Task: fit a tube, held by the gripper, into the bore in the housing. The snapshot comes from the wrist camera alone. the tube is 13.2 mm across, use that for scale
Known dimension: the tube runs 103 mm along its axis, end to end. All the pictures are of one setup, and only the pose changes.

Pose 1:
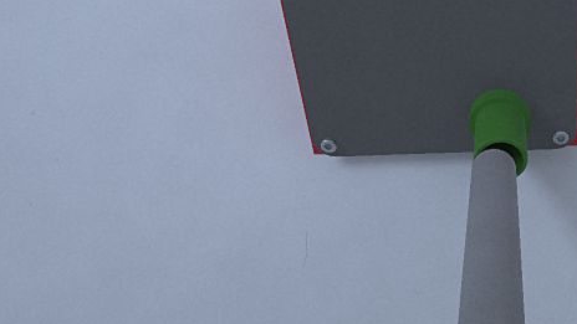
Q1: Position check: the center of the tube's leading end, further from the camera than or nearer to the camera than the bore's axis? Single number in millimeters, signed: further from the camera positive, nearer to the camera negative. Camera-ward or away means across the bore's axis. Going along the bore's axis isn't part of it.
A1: 0.7

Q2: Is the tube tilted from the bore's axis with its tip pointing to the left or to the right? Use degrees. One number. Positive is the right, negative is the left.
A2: 0

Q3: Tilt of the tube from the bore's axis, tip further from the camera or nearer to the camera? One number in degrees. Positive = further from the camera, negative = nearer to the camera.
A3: 11
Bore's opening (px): [500, 160]

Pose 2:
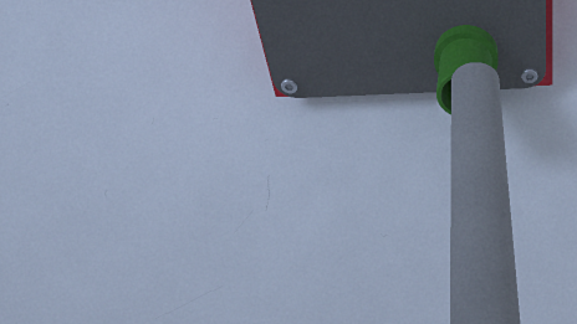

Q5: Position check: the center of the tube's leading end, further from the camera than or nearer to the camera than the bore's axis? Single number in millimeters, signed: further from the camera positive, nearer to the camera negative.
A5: -9.0

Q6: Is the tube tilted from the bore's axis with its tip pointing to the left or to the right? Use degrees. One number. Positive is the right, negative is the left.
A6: -2

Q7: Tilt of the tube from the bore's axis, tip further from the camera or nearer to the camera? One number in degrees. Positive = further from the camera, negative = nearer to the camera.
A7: -7
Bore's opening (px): [464, 95]

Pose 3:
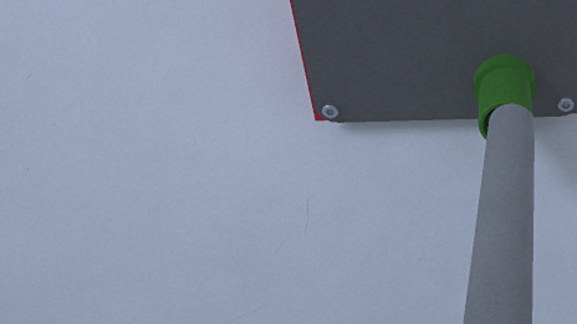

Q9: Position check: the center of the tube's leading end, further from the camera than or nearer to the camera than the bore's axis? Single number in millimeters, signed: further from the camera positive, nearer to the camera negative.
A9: -3.8

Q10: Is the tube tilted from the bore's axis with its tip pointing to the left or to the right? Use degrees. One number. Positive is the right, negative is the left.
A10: 3

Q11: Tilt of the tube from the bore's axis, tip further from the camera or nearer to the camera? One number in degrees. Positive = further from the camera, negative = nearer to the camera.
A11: 2
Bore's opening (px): [505, 125]

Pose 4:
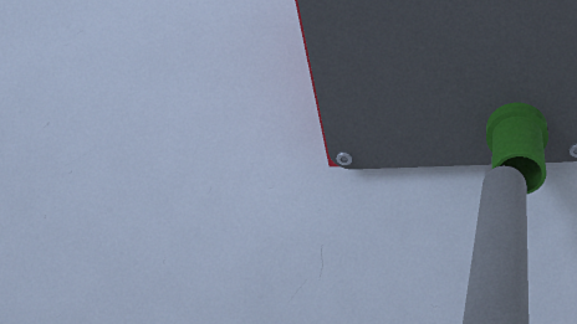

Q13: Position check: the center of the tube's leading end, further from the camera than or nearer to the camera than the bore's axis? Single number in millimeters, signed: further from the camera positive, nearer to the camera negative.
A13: 2.7

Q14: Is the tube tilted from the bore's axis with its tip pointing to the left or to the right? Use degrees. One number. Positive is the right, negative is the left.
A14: 2

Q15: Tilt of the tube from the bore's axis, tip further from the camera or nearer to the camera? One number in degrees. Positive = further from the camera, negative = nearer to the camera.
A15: 15
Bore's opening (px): [519, 174]

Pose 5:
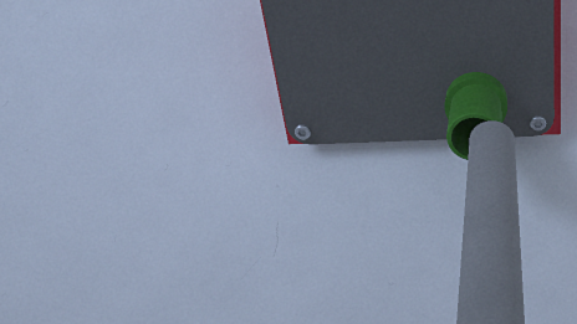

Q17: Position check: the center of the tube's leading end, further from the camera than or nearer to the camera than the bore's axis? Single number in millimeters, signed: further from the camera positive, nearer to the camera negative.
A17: -0.6

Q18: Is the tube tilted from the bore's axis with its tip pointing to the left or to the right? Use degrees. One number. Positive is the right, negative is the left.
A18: 0

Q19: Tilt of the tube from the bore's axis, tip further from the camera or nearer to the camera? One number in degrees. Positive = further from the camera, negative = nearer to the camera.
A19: 0
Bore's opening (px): [474, 137]

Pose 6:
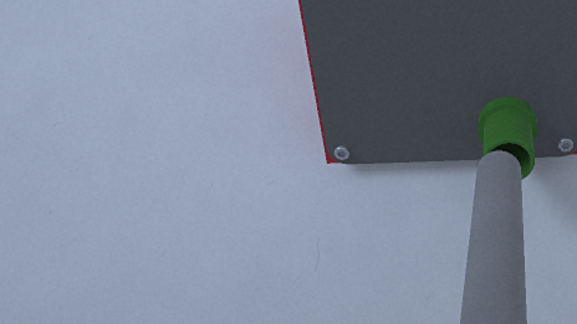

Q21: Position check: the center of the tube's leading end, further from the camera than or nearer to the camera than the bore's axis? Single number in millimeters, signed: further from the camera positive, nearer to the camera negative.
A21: -3.0

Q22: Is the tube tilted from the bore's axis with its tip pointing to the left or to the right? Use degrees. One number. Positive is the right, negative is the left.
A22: 1

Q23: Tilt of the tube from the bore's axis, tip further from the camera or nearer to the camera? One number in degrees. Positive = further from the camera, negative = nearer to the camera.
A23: 7
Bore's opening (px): [508, 161]

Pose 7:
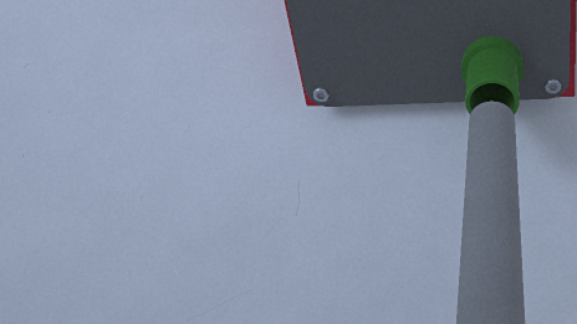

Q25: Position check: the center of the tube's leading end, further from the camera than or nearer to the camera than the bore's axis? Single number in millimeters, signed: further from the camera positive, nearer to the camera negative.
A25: 0.0

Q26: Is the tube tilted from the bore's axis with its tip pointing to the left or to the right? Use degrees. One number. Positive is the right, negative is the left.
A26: 0

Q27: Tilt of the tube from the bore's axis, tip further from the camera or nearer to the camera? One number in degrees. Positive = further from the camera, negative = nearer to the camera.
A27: 0
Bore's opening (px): [492, 102]

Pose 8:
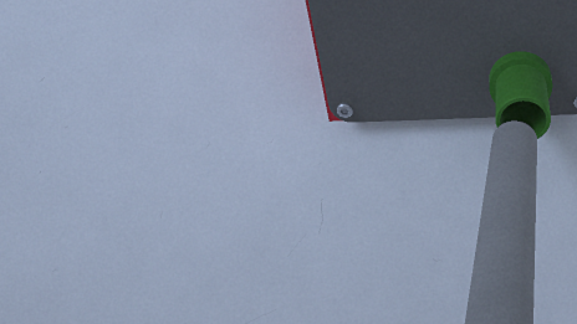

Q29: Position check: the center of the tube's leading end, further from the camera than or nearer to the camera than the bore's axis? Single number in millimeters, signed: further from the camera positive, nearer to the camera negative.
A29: 4.2

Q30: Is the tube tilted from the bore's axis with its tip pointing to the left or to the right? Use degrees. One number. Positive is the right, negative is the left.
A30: 4

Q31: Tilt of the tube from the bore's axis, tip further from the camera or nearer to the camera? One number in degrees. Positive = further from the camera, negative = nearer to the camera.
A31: 5
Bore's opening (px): [523, 120]
